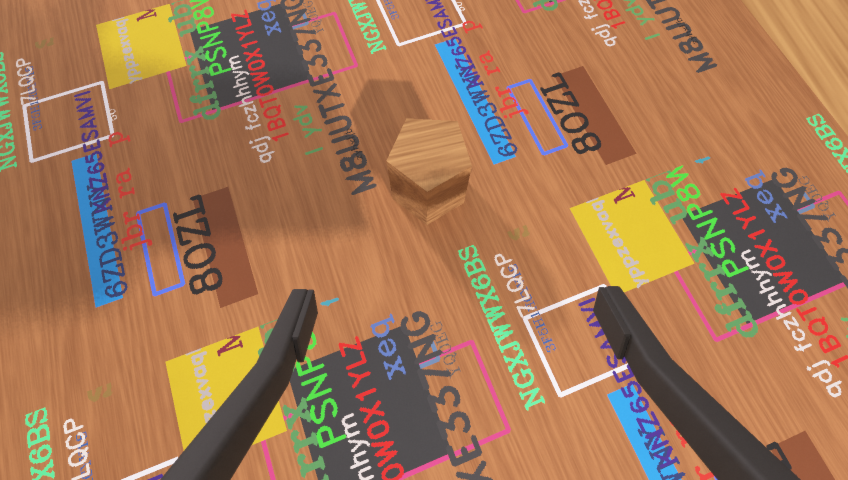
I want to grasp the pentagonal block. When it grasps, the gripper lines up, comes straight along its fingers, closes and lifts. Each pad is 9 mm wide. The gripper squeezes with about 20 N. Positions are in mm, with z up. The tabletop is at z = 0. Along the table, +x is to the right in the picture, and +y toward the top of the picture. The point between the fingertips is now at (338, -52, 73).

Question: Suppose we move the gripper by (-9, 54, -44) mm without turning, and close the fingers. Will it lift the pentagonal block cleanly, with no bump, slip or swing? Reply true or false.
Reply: false
